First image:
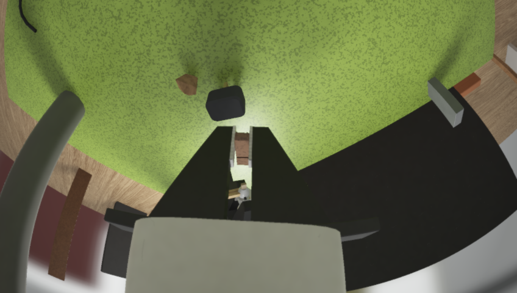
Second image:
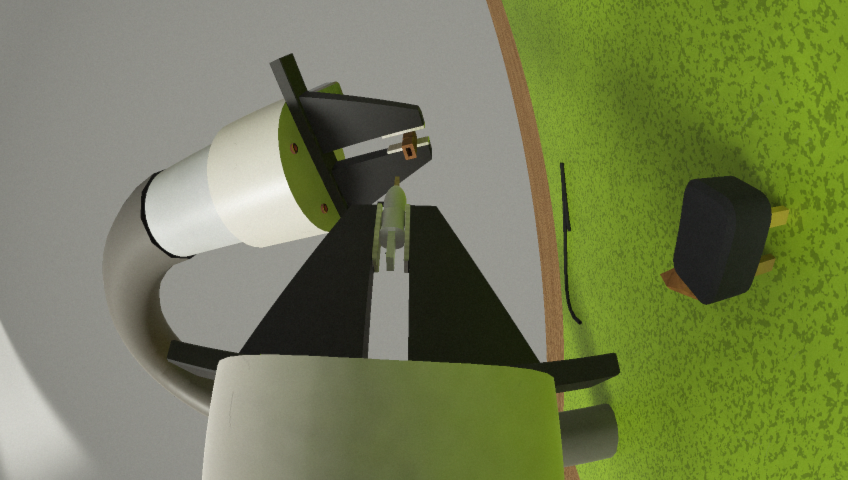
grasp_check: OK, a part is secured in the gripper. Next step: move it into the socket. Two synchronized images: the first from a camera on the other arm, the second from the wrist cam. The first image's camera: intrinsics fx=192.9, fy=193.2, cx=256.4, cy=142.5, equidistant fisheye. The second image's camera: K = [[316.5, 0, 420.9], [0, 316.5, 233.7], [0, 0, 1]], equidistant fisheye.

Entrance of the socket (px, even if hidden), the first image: (243, 161)
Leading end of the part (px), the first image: (243, 183)
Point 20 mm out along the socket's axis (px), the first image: (244, 177)
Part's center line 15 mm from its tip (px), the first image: (243, 192)
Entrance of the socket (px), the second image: (409, 151)
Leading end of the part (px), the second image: (397, 180)
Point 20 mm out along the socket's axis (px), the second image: (407, 174)
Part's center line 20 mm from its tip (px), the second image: (394, 213)
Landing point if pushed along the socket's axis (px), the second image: (400, 154)
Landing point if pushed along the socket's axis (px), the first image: (242, 167)

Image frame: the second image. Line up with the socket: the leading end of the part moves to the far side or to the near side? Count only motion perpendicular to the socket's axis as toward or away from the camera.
Near side

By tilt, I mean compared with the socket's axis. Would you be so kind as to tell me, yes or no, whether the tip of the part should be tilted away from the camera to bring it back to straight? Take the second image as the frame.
Yes

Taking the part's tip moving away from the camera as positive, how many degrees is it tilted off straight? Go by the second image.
-2°

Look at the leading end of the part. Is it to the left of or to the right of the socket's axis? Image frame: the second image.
Left

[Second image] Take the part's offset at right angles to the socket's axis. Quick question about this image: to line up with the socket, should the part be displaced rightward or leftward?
It should be displaced rightward.

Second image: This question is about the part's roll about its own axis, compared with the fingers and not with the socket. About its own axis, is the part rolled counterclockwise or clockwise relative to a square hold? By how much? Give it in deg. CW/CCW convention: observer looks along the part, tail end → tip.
Unclear from this view: probably between 23° clockwise and 8° counterclockwise. A closer look or another angle would help.

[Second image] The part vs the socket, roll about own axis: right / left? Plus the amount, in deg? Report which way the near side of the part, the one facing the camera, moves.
Can't tell exactly from this view: somewhere between 1° left and 30° right. I'd look again from closer, or from another side.
